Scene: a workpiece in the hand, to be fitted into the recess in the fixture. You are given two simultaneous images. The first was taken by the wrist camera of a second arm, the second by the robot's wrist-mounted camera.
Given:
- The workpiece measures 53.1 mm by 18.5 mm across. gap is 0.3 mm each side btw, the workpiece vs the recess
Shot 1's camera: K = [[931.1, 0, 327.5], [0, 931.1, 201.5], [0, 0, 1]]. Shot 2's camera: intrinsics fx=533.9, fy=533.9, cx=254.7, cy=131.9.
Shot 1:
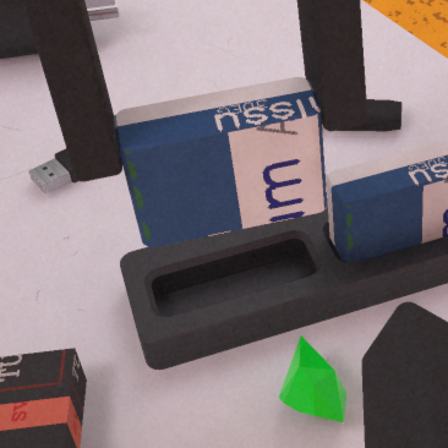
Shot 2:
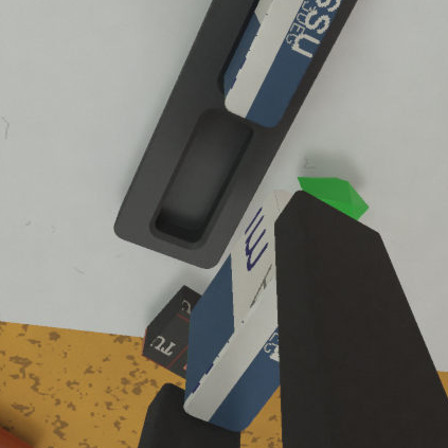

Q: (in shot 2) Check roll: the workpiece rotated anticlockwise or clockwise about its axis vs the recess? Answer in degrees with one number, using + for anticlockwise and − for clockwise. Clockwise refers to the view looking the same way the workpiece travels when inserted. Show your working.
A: Across its leading end, its midline runs from [230, 255] to [278, 277]
Matched to the recess, that would run from [229, 257] to [279, 275]
So it's rolled about 5° clockwise
Answer: -5

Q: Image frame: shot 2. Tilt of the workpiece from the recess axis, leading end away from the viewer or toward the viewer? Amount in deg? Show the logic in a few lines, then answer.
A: If it were straight, the workpiece would be seen about 35° from end-on
It's seen about 35° from end-on
Its tail end leans 35 - 35 = 0°
Answer: 0°

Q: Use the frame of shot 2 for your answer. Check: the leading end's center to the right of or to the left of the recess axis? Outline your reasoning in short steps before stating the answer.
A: Leading end at [255, 266], recess at [202, 182]
Gap along the axis ≈ 43.1 mm
Pushed straight in, it lands at [247, 200]
Its miss has a component of 43.9 px to the right
Scale that way ≈ 2.67 px/mm
Offset = 43.9 / 2.67 = 16.4 mm
Answer: right

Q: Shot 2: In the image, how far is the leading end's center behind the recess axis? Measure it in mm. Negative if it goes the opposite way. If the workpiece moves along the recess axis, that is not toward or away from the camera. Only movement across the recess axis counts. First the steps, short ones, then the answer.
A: Shot 2: leading end at [255, 266], recess at [202, 182]
Shot 1: leading end at [232, 210], recess at [233, 271]
Let g be the gap along the axis, d the offset away from shot 2's camera, and s the offset to the right in shot 2
s ≈ 16.5 mm
In shot 2 it looks 24.6 mm out along the axis: 0.44 g + 0.9 d - 0.08 s = 24.6
In shot 1 it looks 17.4 mm out along the axis: 0.7 g - 0.41 d - 0.58 s = 17.4
Solving: g = 43.1 mm, d = 7.7 mm
Answer: 7.7
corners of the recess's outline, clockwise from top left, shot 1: [147, 274], [300, 231], [319, 268], [159, 315]
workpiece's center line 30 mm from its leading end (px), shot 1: [219, 127]
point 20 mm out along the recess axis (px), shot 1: [225, 228]
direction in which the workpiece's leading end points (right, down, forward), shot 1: [0.05, 0.74, 0.67]
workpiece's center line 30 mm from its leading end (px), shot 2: [263, 336]
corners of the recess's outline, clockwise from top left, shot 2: [208, 109], [257, 130], [197, 248], [151, 231]
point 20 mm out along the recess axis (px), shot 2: [201, 208]
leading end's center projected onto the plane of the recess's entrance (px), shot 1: [248, 310]

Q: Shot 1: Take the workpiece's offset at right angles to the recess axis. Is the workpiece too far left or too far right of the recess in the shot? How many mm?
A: Right, 2.9 mm

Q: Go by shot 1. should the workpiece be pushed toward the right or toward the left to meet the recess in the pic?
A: toward the left
